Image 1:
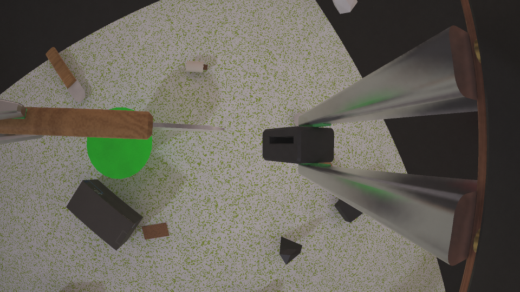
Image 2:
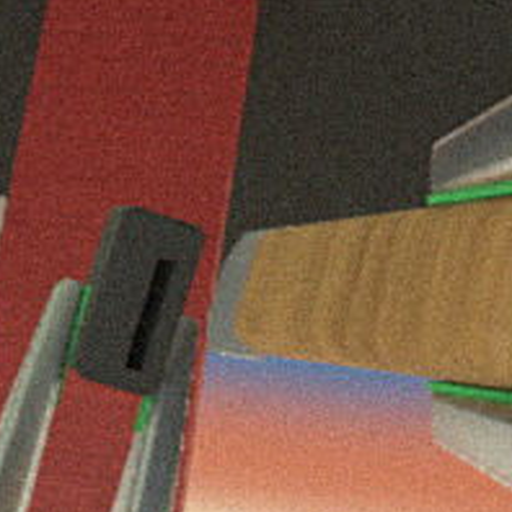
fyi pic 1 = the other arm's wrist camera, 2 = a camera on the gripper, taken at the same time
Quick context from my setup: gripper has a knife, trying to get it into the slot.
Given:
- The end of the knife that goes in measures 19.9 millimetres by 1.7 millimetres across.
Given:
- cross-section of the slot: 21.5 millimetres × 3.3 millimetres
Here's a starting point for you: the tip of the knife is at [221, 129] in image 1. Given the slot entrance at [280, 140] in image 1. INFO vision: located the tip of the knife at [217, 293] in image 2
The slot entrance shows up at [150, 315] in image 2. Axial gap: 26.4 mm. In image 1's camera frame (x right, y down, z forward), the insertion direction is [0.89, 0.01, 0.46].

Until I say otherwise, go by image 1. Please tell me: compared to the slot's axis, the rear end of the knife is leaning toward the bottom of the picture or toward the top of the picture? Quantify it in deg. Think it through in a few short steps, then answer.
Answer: Tip at [221, 129]
50 mm back along its center line: [109, 124]
If it were straight, that would be at [108, 127]
The difference has a component of 3.4 px toward the top of the picture
At about 2.4 px/mm, that's 3.4 / 2.4 = 1.4 mm
Its rear end leans asin(1.4 / 50) = 2° that way, so its tip points toward the bottom of the picture
Final answer: Up, 2°
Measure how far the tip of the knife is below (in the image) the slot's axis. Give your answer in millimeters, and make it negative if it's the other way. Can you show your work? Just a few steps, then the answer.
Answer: Tip at [221, 129], slot at [280, 140]
Gap along the axis ≈ 26.4 mm
Pushed straight in, it lands at [272, 131]
Its miss has a component of 8.6 px toward the top of the picture
Scale that way ≈ 2.07 px/mm
Offset = 8.6 / 2.07 = 4.2 mm
Final answer: -4.2
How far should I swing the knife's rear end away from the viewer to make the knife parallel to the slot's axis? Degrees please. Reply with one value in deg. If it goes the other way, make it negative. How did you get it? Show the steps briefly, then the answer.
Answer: If it were straight, the knife would be seen about 71° from end-on
It's seen about 75° from end-on
Its rear end leans 75 - 71 = 4° away from the viewer, so its tip points toward the viewer
Final answer: -4
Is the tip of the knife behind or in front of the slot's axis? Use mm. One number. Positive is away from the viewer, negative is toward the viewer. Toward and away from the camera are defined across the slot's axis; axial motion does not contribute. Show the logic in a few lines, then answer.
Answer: Tip at [221, 129], slot at [280, 140]
Gap along the axis ≈ 26.4 mm
Pushed straight in, it lands at [272, 131]
Its miss has a component of 8.1 px away from the viewer
Scale that way ≈ 1.06 px/mm
Offset = 8.1 / 1.06 = 7.6 mm
Final answer: 7.6
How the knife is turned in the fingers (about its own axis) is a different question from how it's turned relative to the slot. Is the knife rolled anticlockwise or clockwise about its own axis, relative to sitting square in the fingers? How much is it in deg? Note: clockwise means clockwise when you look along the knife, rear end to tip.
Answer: Clockwise, 17°
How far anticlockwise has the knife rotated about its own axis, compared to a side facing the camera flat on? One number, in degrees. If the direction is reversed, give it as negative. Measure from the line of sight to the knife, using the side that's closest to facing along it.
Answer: 4
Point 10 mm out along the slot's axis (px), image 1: [261, 139]
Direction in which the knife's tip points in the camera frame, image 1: [0.92, 0.04, 0.38]
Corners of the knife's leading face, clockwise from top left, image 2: [223, 264], [228, 265], [210, 322], [206, 321]
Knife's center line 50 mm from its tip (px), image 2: [324, 293]
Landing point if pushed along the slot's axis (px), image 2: [184, 284]
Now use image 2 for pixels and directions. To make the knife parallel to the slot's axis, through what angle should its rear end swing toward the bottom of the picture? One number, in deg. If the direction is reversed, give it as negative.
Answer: 4
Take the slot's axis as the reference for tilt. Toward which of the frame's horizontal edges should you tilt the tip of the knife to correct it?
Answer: Toward the top edge
